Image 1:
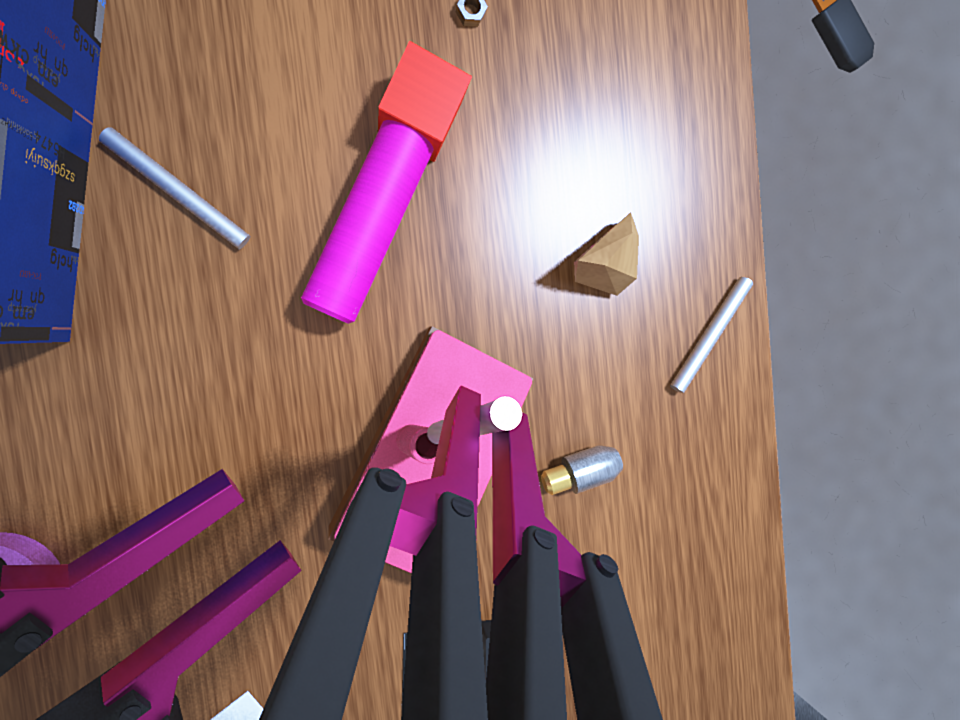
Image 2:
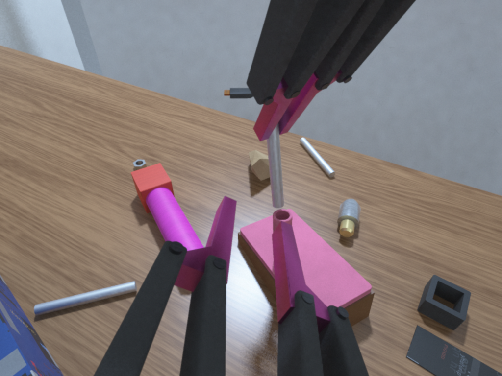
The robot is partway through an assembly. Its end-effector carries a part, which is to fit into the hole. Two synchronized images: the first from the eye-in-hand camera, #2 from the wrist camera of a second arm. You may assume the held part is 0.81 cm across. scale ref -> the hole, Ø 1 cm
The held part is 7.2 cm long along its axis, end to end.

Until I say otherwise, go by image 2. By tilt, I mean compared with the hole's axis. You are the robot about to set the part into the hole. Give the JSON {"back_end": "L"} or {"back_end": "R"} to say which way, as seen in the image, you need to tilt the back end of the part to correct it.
{"back_end": "R"}
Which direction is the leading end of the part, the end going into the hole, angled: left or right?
right
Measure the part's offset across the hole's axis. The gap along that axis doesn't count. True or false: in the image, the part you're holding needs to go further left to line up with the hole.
False
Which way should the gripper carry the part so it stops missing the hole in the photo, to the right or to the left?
It should carry it to the right.
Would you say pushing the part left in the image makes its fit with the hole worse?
Yes
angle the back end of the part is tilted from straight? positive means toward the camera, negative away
-6°
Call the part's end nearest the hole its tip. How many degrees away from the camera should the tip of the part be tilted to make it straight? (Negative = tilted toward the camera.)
6°
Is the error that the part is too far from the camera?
Yes
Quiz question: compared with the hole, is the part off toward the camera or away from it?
Away from it
